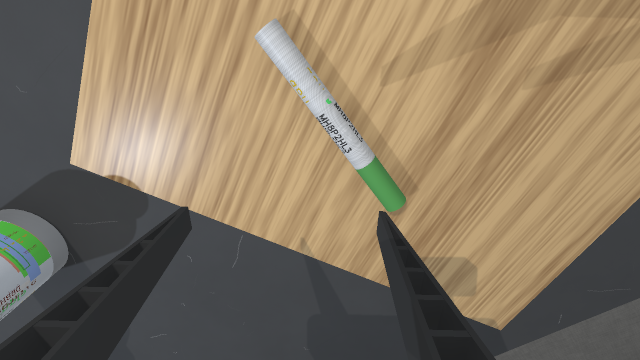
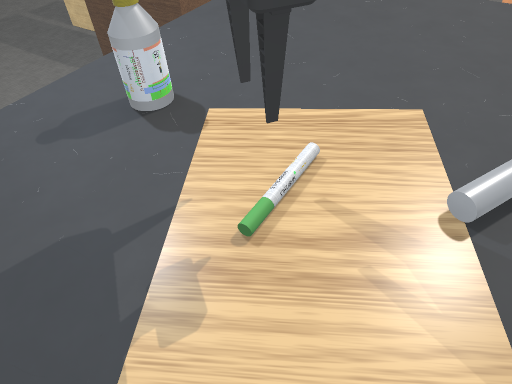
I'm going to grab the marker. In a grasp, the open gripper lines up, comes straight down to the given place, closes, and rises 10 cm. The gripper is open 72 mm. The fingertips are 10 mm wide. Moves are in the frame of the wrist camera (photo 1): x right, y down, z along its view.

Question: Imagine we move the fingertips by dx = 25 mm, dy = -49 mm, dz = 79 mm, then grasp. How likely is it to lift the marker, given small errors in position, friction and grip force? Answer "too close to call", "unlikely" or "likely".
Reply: likely

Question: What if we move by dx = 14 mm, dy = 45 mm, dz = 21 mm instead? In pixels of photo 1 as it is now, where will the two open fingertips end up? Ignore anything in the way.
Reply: [240, 310] and [398, 314]

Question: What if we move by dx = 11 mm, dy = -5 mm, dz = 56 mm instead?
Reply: [251, 196] and [378, 199]

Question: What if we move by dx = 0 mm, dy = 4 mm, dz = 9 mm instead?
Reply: [200, 223] and [374, 228]

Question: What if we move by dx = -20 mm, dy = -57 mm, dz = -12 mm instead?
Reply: [119, 56] and [327, 61]

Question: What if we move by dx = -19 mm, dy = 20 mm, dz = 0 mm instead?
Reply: [141, 268] and [329, 273]

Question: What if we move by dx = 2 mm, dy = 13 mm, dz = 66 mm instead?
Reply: [241, 224] and [360, 227]

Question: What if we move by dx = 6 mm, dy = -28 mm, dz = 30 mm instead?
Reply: [228, 151] and [377, 154]
